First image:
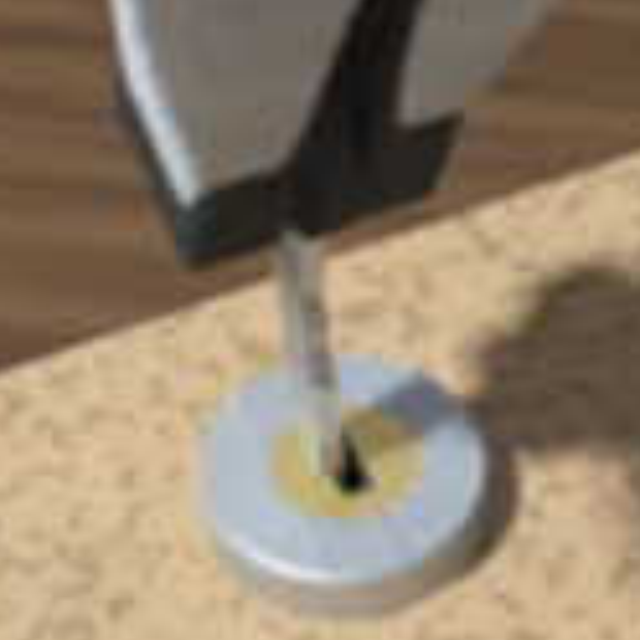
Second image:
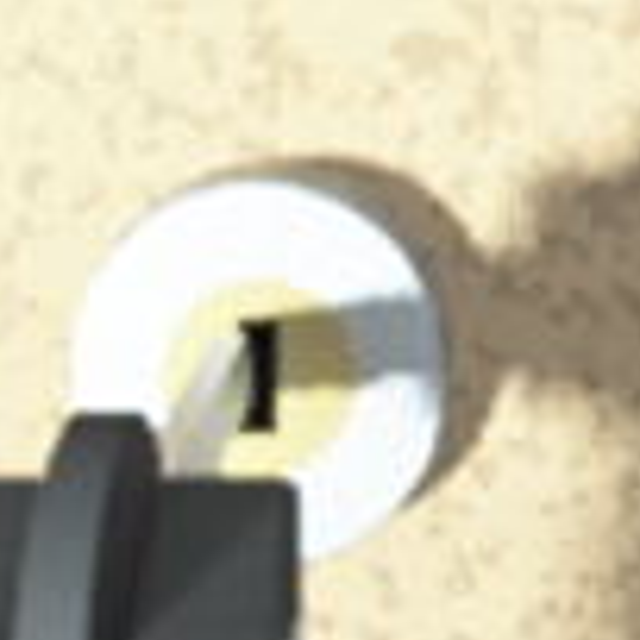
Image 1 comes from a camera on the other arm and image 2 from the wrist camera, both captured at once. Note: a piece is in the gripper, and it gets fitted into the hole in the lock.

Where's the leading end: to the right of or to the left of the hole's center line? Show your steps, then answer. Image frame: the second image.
Leading end at (235, 376), hole at (257, 376)
Gap along the axis ≈ 0.2 mm
Pushed straight in, it lands at (235, 375)
Its miss has a component of 21.1 px left
Scale that way ≈ 15.92 px/mm
Offset = 21.1 / 15.92 = 1.3 mm
=> Left
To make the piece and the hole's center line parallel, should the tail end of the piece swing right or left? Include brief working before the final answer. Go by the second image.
Leading end at (235, 376)
30 mm back along its center line: (143, 552)
If it were straight, that would be at (171, 552)
The difference has a component of 26.0 px left
At about 19.65 px/mm, that's 26.0 / 19.65 = 1.3 mm
Its tail end leans asin(1.3 / 30) = 2° that way, so its leading end points right
=> Right
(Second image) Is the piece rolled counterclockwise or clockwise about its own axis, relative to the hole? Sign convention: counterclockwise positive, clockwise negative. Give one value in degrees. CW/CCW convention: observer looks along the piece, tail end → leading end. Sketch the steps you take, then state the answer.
Across its leading end, its midline runs from (219, 376) to (251, 376)
Matched to the hole, that would run from (219, 375) to (251, 377)
So it's rolled about 1° counterclockwise
=> 1
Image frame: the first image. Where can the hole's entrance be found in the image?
(342, 461)
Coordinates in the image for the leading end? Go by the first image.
(326, 465)
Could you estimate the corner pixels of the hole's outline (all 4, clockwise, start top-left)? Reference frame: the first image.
(309, 435), (339, 425), (376, 487), (345, 498)
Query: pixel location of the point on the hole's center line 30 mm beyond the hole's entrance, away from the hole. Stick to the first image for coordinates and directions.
(328, 197)
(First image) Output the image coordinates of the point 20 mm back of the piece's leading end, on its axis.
(305, 302)
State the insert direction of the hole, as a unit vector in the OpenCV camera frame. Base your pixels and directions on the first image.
[0.00, 0.50, 0.87]
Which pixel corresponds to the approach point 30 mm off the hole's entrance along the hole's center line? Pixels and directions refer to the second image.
(199, 551)
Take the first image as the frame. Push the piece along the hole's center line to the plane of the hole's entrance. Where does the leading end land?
(327, 467)
